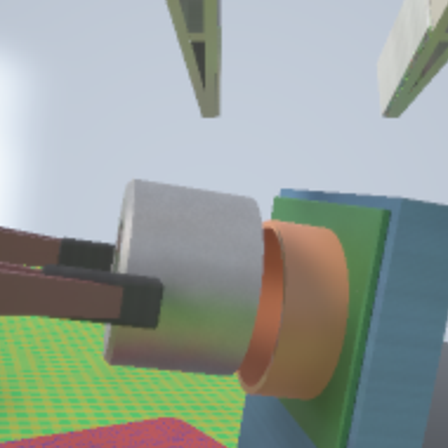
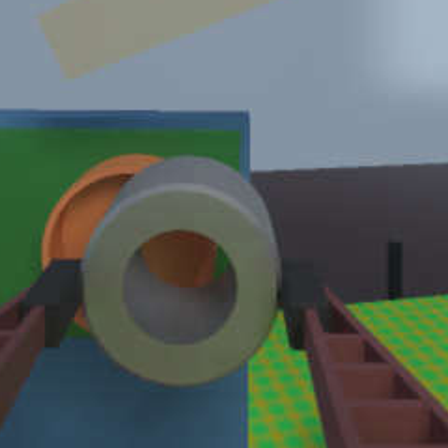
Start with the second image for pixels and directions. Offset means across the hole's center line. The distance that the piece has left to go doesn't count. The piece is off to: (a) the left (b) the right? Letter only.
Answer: b
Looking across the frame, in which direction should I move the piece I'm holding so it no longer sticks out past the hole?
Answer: To the left.
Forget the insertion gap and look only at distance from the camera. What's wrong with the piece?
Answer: Too close to the camera.
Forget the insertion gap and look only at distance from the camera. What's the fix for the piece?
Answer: Move it away from the camera.
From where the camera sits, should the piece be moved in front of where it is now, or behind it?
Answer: behind
